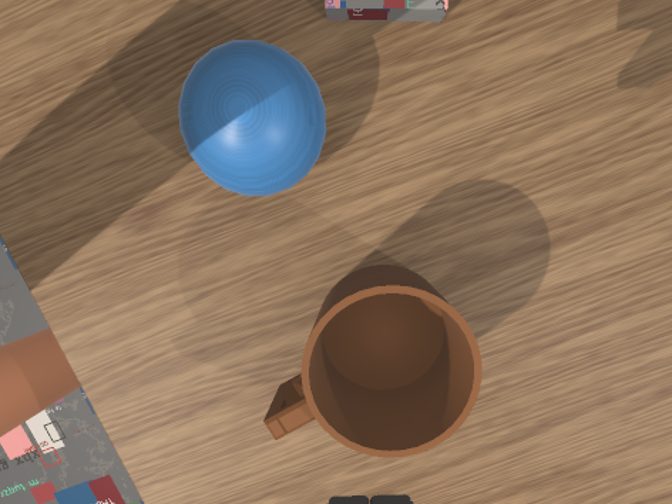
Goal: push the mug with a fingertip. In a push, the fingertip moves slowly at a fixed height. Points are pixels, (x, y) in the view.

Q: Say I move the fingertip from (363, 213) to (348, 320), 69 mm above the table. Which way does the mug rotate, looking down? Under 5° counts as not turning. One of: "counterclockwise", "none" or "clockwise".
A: counterclockwise
